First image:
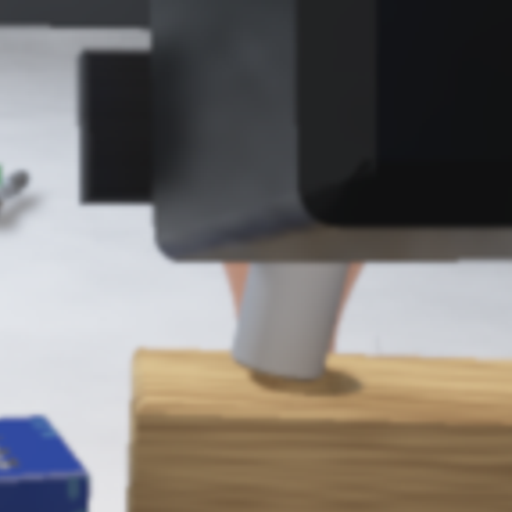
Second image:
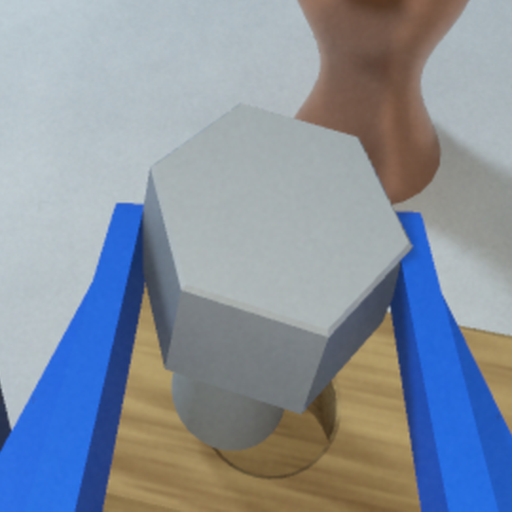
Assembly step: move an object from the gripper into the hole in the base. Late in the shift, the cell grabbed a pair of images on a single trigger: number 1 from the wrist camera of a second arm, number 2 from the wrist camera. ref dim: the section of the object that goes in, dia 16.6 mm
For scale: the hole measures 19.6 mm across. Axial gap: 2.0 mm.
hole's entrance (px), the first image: (307, 378)
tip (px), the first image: (275, 368)
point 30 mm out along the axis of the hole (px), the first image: (320, 208)
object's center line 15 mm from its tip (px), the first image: (294, 284)
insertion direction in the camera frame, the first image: [-0.03, 0.95, 0.30]
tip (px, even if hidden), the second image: (228, 391)
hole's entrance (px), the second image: (269, 398)
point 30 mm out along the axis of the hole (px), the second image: (272, 270)
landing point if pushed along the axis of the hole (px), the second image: (228, 399)
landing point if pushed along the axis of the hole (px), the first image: (274, 379)
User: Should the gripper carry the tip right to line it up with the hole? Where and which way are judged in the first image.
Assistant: yes
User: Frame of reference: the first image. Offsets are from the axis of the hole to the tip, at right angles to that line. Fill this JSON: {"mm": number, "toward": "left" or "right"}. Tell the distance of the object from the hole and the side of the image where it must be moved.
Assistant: {"mm": 5.6, "toward": "right"}
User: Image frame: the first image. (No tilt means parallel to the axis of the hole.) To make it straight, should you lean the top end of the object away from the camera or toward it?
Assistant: toward
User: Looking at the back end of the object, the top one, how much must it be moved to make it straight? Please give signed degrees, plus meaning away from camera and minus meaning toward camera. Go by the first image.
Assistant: -3°
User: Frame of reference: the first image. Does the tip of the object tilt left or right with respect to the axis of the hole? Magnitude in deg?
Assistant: left, 9°
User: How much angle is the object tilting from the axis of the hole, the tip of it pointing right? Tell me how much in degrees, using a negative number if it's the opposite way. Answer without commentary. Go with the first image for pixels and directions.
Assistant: -9
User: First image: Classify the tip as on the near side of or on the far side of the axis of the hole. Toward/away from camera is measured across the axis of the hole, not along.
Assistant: near side
